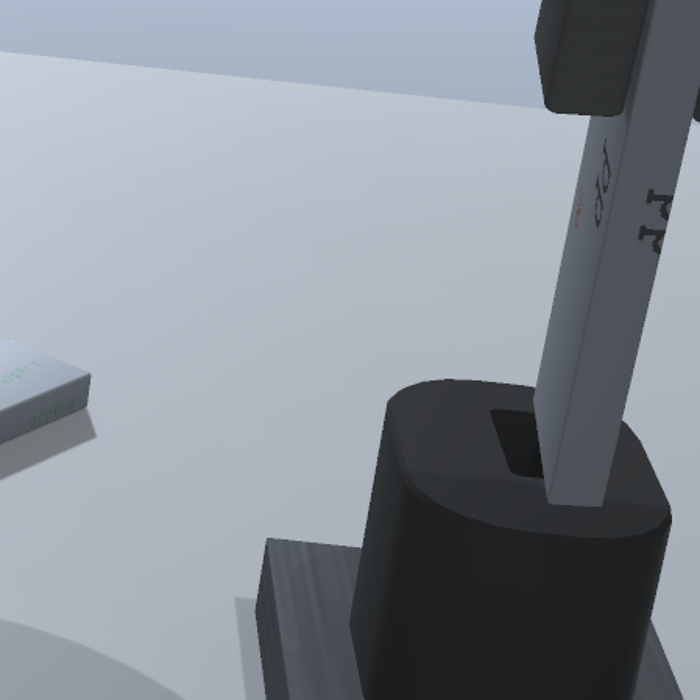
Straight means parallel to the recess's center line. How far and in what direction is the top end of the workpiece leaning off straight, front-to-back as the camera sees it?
19° toward the camera

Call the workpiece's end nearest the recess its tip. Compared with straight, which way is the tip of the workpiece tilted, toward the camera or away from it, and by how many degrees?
Away from the camera, 19°

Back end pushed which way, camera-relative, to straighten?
Away from the camera.

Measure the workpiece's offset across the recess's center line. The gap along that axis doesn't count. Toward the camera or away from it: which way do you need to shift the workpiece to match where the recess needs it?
Away

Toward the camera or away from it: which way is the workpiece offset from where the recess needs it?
Toward

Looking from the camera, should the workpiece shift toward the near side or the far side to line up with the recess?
Far side

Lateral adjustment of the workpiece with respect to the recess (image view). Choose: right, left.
Left
